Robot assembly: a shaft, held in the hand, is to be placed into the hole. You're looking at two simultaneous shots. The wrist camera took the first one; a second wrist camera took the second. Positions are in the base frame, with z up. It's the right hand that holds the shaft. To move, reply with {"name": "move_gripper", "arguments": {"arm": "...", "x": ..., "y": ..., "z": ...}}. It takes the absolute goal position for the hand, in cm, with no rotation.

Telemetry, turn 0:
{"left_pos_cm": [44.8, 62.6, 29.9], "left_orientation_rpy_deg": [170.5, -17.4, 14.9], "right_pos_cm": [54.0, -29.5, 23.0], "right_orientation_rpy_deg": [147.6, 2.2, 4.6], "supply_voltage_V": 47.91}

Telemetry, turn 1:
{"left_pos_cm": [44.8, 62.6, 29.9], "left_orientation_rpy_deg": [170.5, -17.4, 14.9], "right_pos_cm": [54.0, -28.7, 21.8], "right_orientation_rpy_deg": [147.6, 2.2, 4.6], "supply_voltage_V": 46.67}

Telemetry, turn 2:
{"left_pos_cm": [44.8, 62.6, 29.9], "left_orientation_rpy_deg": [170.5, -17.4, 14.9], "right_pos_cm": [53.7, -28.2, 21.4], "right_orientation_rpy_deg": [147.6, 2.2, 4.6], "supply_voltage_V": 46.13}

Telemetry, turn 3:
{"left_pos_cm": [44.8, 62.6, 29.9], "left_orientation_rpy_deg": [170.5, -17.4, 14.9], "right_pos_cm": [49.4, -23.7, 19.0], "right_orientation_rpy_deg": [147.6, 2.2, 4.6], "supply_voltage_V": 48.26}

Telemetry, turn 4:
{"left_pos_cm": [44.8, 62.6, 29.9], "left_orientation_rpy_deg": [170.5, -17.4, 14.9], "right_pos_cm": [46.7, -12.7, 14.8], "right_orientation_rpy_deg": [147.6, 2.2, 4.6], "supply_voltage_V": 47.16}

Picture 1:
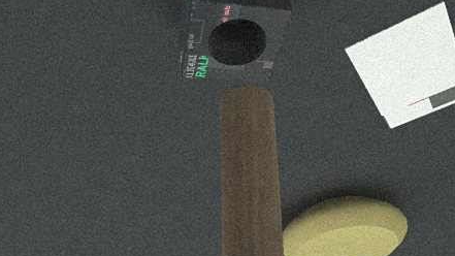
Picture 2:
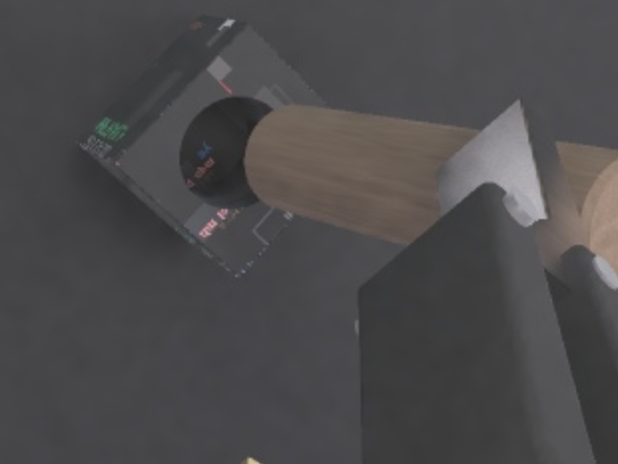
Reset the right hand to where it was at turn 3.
{"name": "move_gripper", "arguments": {"arm": "right", "x": 49.4, "y": -23.7, "z": 19.0}}

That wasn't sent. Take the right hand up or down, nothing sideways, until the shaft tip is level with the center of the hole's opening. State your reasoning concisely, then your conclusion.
Now at [46.7, -12.7, 14.8]
Move by [0.0, 0.0, -3.0]
x: 46.7 + 0.0 = 46.7
y: -12.7 + 0.0 = -12.7
z: 14.8 - 3.0 = 11.8
Answer: {"name": "move_gripper", "arguments": {"arm": "right", "x": 46.7, "y": -12.7, "z": 11.8}}
